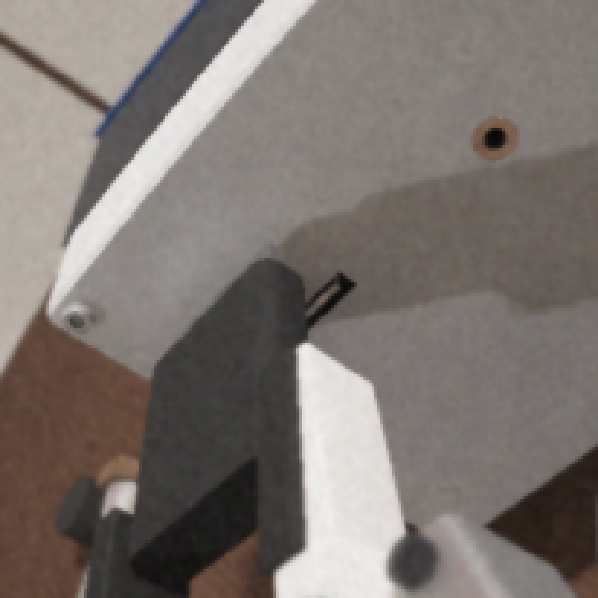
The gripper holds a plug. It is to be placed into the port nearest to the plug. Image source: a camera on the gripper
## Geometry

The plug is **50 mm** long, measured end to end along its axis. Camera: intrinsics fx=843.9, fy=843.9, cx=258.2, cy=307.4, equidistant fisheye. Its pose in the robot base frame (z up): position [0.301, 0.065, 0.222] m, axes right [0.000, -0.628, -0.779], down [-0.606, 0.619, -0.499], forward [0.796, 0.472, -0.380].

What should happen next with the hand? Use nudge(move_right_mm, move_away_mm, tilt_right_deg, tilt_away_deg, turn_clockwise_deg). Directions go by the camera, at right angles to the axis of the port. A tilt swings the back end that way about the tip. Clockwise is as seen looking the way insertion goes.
nudge(12.4, 9.2, 0, 0, 0)
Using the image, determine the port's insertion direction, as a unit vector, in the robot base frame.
[1.00, 0.00, 0.00]
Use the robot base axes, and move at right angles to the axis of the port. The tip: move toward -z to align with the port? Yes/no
yes
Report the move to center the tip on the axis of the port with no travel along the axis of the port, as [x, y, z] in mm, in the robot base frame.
[0.0, -0.7, -15.4]
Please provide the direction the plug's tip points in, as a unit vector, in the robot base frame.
[1.00, 0.00, 0.00]
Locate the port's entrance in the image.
(295, 327)
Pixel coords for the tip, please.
(226, 300)
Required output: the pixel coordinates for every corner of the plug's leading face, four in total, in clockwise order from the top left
(269, 240), (288, 252), (188, 354), (170, 343)
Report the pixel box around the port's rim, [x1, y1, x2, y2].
[237, 271, 358, 379]
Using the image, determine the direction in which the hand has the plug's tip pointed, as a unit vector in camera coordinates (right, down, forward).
[0.00, -0.61, 0.80]
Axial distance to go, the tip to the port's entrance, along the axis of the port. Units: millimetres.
3.7 mm
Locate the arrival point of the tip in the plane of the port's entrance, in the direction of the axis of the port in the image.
(227, 287)
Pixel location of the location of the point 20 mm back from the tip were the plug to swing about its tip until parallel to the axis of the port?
(222, 376)
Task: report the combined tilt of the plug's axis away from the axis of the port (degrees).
0.0
